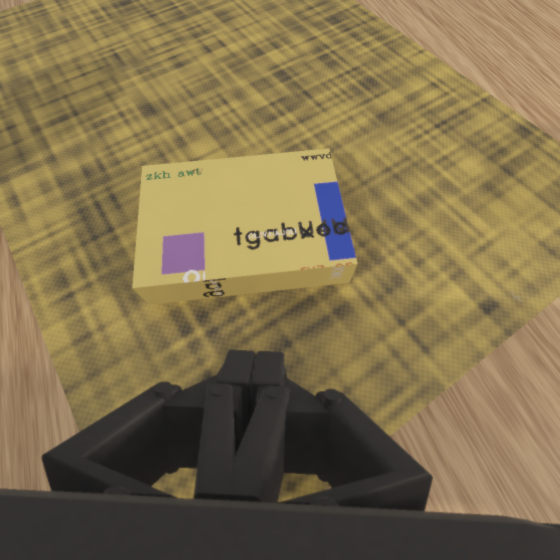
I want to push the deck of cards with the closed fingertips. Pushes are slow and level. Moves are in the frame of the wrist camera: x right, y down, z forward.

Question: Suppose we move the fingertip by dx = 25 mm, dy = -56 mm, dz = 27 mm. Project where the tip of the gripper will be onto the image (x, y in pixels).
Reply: (319, 227)

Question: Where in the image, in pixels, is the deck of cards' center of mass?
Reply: (243, 222)

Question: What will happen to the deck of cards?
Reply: It slides, and turns counterclockwise by about 30° (seen from above).
